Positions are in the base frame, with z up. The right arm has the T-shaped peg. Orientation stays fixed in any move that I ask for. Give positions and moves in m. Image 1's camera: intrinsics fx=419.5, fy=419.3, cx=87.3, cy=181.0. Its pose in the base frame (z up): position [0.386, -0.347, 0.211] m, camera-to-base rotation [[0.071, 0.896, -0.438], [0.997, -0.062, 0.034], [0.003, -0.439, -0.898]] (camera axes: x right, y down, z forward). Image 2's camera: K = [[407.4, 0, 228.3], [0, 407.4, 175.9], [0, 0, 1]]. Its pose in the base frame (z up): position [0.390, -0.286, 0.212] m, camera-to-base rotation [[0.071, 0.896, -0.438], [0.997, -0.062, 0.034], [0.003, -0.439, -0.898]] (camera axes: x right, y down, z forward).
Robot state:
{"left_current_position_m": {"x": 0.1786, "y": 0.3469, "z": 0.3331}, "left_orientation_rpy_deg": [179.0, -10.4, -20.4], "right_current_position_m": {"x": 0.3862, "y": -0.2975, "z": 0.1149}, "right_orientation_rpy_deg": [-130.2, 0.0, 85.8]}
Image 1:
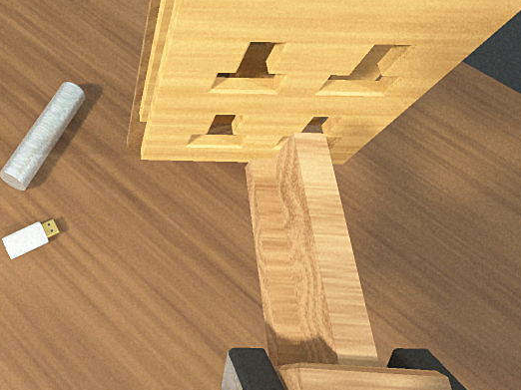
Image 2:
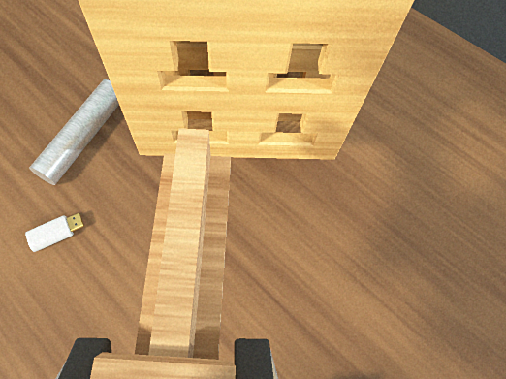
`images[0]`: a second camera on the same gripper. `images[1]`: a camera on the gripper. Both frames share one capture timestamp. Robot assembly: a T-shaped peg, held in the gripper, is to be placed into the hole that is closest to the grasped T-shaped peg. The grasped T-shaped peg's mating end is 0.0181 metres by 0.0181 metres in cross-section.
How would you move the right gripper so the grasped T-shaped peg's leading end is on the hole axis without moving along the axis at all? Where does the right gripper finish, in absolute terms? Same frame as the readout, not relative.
{"x": 0.3859, "y": -0.3007, "z": 0.1106}
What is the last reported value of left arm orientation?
[179.0, -10.4, -20.4]
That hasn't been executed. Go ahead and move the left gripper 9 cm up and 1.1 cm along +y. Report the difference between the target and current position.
{"x": 0.0000, "y": 0.0110, "z": 0.0900}
